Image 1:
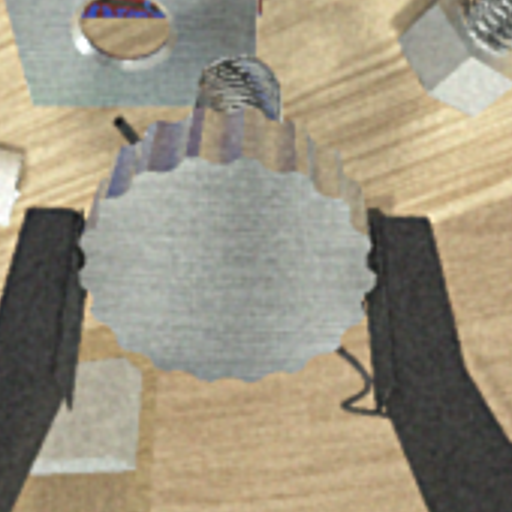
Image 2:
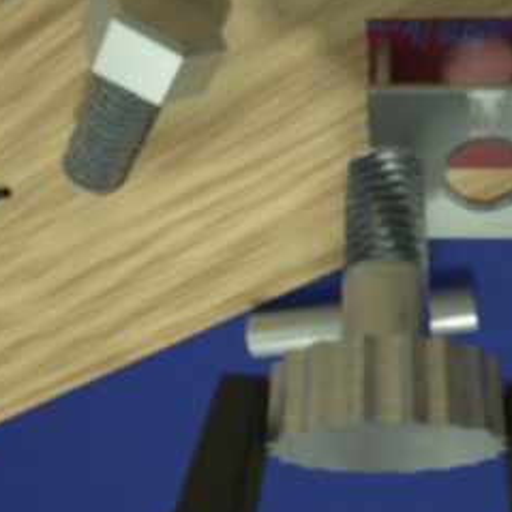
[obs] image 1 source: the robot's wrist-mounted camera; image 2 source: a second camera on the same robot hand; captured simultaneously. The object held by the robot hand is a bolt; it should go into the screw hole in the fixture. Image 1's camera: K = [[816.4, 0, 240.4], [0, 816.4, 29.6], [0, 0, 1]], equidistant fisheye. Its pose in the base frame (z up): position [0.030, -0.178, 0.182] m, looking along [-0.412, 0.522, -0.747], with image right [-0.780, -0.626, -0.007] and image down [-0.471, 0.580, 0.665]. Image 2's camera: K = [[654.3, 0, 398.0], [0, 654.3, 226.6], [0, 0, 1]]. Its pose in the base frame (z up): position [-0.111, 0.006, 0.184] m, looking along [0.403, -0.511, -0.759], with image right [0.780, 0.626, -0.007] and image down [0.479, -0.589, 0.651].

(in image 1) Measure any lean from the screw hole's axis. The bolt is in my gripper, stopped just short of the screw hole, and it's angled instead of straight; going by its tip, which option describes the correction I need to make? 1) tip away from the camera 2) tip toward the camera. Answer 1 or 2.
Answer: 2
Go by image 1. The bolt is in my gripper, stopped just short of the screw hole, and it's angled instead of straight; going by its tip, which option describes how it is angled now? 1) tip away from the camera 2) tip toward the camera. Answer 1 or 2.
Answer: 1
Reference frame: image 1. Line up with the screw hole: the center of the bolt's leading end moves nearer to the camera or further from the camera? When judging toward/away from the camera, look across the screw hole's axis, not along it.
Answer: nearer
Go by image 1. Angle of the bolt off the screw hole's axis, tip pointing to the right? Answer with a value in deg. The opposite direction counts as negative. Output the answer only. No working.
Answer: 3
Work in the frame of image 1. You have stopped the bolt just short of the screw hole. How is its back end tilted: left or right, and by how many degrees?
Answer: Left, 3°
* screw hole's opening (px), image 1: [123, 32]
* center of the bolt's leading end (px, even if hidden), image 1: [238, 90]
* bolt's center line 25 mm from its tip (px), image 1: [235, 145]
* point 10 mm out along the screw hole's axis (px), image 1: [118, 61]
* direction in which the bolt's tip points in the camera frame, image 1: [0.03, -0.38, 0.92]
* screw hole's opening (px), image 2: [486, 176]
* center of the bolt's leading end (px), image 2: [385, 167]
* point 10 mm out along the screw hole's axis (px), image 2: [490, 199]
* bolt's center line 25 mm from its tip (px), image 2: [385, 256]
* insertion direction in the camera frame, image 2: [0.01, -0.65, 0.76]
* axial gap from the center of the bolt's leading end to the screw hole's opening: 9.6 mm
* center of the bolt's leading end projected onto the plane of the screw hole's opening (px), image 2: [386, 146]
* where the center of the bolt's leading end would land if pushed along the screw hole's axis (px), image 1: [239, 61]
